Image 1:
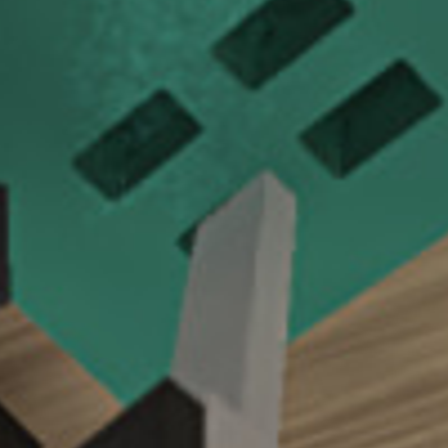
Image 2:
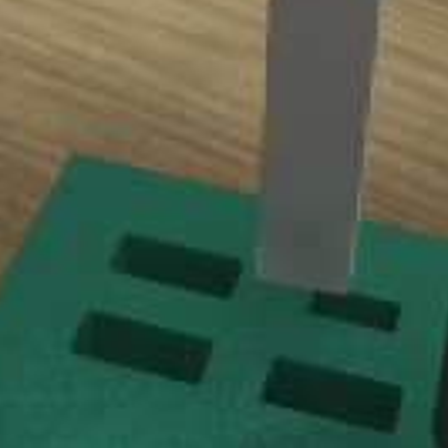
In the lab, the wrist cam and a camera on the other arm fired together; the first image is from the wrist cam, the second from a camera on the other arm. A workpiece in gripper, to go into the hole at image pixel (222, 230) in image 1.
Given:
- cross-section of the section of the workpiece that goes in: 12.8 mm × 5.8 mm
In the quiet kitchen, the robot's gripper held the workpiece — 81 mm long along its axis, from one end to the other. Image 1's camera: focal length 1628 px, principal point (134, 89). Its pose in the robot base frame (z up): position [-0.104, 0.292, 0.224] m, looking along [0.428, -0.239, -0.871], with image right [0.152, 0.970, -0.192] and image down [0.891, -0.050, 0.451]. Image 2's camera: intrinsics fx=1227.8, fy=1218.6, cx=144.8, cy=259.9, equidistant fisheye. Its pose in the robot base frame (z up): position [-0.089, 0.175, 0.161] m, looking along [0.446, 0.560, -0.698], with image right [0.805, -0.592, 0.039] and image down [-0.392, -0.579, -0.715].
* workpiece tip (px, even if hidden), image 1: (246, 210)
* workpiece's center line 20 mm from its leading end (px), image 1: (235, 294)
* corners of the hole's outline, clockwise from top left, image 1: (172, 240), (241, 188), (273, 219), (203, 270)
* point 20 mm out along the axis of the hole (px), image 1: (199, 314)
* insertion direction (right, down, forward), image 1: [0.19, -0.45, 0.87]
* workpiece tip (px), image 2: (304, 277)
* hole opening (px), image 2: (355, 308)
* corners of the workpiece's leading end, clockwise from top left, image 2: (266, 259), (348, 273), (342, 295), (259, 280)
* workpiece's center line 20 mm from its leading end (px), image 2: (314, 161)
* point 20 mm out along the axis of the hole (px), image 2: (379, 203)
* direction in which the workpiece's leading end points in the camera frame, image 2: [0.02, 0.75, 0.67]
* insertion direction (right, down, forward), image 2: [-0.04, 0.71, 0.70]
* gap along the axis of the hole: 5.8 mm
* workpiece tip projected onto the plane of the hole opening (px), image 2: (298, 306)
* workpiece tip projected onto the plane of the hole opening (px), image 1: (252, 187)

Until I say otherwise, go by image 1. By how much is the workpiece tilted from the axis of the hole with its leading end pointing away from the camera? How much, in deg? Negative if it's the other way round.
3

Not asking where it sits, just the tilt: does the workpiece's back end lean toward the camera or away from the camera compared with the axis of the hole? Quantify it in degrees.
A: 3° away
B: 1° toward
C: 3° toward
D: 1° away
C

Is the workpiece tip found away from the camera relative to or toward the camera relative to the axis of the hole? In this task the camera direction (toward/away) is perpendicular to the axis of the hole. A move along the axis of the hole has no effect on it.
toward

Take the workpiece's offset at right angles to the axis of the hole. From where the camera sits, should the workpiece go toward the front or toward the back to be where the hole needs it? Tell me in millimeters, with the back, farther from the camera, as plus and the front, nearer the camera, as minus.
+7.7 mm

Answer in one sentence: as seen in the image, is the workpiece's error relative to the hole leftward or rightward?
Its error is rightward.

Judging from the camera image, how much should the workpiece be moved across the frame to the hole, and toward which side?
2.5 mm toward the left
